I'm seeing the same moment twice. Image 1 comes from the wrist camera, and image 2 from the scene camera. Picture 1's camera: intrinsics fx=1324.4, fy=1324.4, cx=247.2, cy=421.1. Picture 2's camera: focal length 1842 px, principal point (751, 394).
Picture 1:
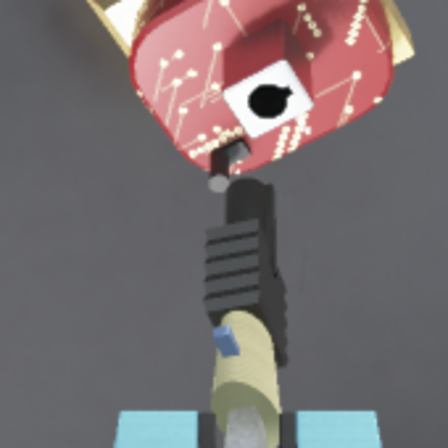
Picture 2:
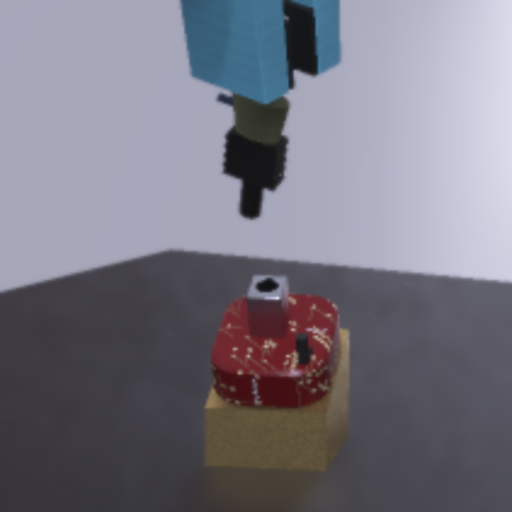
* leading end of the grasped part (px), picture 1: (246, 192)
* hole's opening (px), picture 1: (267, 101)
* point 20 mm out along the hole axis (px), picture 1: (269, 179)
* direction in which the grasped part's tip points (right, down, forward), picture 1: [0.00, -0.82, 0.57]
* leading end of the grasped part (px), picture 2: (250, 212)
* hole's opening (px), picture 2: (267, 286)
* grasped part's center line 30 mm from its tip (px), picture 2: (259, 116)
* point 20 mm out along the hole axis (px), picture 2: (261, 221)
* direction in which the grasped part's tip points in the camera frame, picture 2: [-0.25, 0.72, 0.65]
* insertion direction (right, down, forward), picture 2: [-0.08, 0.80, 0.60]
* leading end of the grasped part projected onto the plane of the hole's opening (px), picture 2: (257, 290)
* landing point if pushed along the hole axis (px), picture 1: (246, 97)
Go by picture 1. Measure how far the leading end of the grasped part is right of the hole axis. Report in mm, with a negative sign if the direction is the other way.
-3.0
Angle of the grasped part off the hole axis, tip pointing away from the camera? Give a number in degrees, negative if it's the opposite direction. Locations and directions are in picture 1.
-11.0
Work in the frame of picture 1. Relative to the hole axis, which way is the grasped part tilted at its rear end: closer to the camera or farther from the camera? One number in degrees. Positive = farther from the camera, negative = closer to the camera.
11.0
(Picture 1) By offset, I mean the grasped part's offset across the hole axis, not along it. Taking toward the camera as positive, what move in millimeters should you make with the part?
-0.7 mm
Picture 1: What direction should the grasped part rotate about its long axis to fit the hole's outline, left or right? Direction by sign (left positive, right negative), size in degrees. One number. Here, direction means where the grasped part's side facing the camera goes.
14.9
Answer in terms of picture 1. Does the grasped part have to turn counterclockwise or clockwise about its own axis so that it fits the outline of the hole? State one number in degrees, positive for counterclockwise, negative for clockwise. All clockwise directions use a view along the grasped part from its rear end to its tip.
14.9
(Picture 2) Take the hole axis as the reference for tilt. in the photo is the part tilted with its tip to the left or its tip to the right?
left
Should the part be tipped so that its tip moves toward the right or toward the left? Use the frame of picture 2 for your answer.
Its tip should move toward the right.
